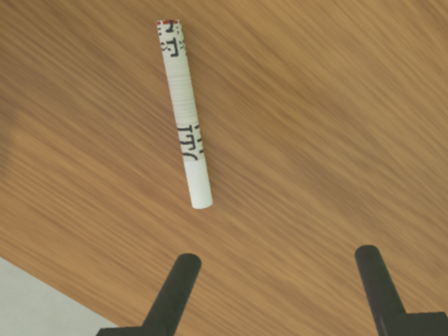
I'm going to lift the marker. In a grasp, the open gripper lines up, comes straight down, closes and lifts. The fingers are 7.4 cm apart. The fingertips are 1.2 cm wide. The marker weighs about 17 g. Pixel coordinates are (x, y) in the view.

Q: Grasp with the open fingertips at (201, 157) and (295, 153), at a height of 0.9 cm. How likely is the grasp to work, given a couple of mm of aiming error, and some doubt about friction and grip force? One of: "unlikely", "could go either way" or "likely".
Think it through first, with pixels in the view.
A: Way in: a finger hits the marker at (192, 165).
Answer: unlikely
